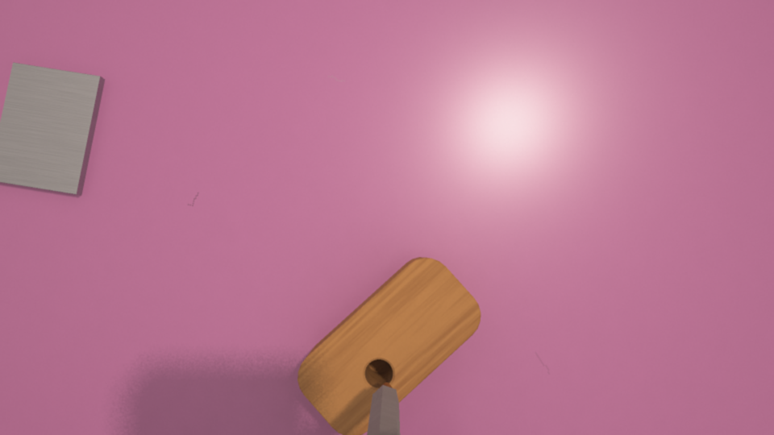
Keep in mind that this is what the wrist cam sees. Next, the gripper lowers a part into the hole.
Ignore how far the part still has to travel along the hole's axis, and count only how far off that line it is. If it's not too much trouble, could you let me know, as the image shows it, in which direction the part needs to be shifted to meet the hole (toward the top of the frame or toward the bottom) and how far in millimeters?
Toward the top of the frame, 2 mm
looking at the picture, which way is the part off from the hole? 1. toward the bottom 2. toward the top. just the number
1
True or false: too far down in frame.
True
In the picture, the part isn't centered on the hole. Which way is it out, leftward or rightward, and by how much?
Rightward, 3 mm
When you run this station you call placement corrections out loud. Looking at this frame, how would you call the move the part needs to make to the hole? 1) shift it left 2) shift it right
1
